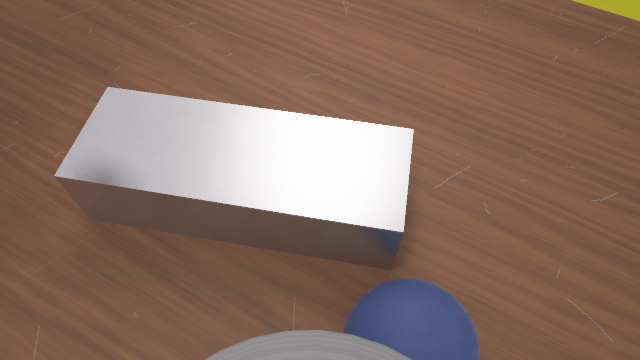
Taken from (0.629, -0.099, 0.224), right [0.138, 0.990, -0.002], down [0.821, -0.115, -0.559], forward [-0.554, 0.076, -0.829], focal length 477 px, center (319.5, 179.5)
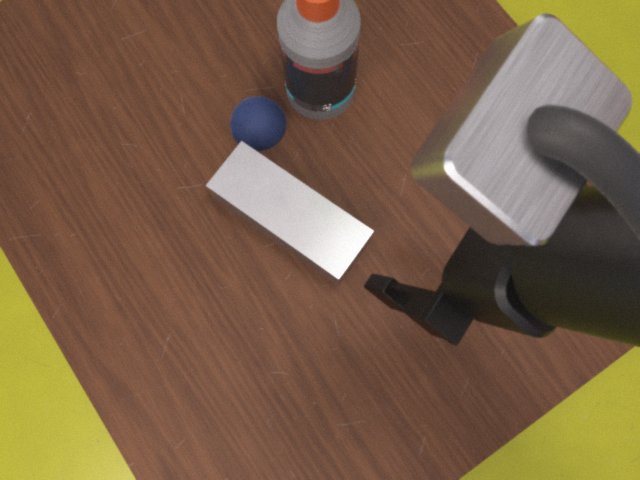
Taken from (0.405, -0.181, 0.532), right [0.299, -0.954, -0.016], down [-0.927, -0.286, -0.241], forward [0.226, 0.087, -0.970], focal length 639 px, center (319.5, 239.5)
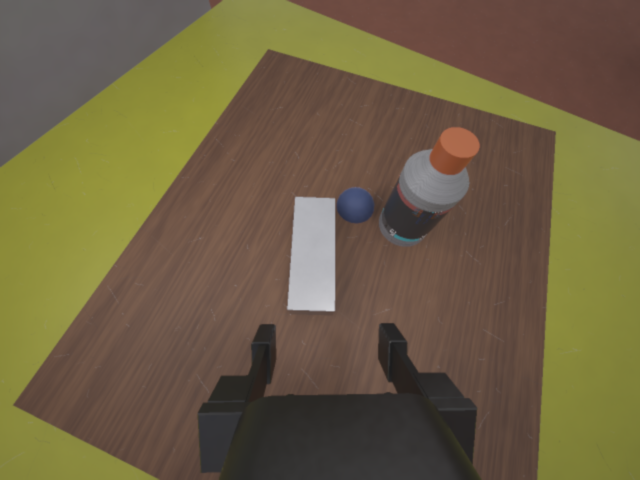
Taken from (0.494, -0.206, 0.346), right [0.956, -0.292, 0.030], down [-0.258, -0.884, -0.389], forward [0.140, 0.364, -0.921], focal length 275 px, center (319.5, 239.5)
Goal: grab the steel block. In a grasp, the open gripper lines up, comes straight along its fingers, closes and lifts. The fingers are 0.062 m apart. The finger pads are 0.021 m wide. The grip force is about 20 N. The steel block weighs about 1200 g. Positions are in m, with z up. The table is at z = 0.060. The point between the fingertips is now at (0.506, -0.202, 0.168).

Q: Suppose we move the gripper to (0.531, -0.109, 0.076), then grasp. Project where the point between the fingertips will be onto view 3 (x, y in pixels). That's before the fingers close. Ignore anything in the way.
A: (319, 248)

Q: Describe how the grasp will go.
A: It's held firmly, and lifts cleanly.

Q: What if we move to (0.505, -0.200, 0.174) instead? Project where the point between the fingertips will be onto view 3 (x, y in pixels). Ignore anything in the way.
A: (326, 339)

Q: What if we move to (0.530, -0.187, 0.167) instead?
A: (356, 306)

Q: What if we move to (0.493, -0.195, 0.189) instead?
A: (304, 334)

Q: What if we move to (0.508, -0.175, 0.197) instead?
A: (320, 288)
